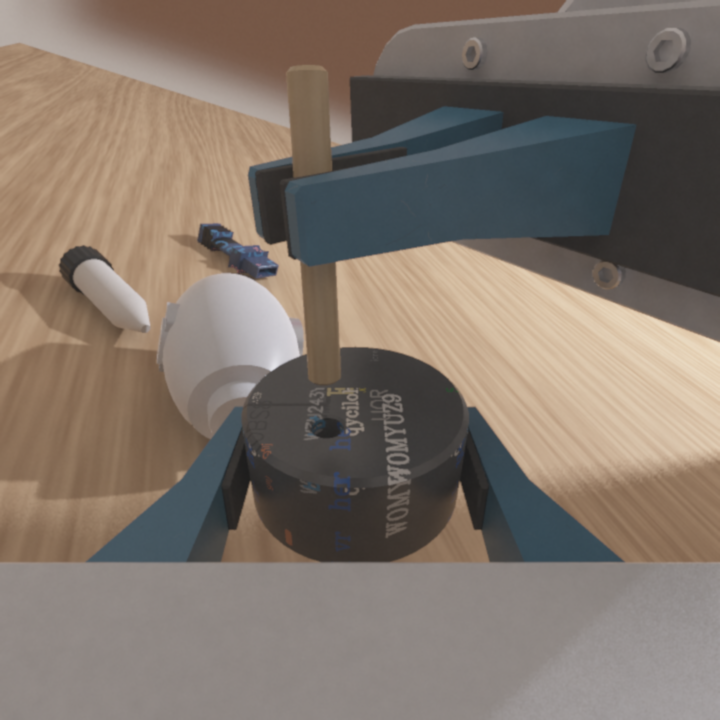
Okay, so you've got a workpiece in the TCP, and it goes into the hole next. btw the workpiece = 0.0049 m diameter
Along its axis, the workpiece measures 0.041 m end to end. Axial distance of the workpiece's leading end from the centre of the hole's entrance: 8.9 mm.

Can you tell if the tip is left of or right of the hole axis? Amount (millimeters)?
left, 0.1 mm
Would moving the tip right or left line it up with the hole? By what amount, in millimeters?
right, 0.1 mm
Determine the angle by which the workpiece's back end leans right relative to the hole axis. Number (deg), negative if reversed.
-1
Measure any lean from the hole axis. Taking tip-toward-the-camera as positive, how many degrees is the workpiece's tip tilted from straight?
8 degrees
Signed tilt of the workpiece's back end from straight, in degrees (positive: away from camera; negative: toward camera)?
+8°
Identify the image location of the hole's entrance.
(327, 426)
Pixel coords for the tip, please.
(324, 379)
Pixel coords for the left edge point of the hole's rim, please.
(311, 426)
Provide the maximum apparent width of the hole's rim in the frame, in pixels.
32 px
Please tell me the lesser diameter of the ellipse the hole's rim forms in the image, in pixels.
21 px
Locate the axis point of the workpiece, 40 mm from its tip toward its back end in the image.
(307, 73)
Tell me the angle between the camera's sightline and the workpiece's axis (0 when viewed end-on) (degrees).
64°
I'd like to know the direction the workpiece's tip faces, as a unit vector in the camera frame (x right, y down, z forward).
[0.03, 0.92, 0.40]
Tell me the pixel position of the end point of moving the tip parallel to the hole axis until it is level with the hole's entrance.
(326, 426)
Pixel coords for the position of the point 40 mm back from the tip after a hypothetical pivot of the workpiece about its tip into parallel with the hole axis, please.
(312, 70)
